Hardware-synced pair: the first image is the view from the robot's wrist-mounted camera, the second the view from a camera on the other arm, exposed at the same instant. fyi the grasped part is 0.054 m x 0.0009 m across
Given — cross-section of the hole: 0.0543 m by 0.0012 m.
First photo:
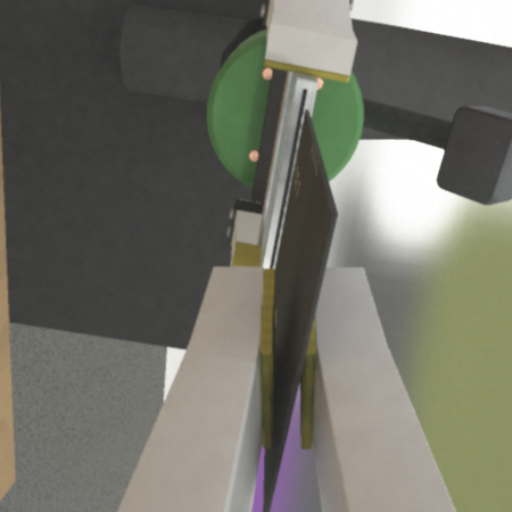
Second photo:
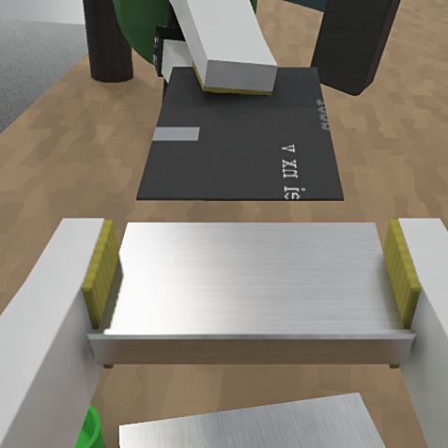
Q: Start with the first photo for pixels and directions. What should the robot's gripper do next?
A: Move the grasped part 3.0 mm towards the camera. Then guide it straight in.

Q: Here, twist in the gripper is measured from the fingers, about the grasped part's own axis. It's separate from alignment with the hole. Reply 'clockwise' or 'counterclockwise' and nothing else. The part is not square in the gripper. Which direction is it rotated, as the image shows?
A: clockwise

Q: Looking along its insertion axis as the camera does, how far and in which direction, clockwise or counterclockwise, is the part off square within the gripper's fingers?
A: It's 10° clockwise off square in the fingers.
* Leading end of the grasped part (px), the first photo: (286, 213)
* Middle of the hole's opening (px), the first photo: (286, 189)
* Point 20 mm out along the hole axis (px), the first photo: (286, 211)
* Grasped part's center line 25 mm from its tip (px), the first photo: (288, 246)
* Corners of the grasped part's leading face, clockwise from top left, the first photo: (304, 114), (307, 115), (271, 300), (268, 300)
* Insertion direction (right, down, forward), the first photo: [0.00, -0.46, 0.89]
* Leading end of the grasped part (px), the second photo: (240, 199)
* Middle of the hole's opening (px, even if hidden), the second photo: (251, 231)
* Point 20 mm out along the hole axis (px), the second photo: (251, 186)
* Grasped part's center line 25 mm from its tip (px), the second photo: (241, 150)
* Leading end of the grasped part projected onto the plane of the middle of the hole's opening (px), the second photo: (239, 229)
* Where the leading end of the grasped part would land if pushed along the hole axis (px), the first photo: (286, 200)

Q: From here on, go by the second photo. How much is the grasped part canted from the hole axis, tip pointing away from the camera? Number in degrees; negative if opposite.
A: 1

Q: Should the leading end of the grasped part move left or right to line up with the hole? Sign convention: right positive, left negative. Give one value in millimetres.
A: 3.0
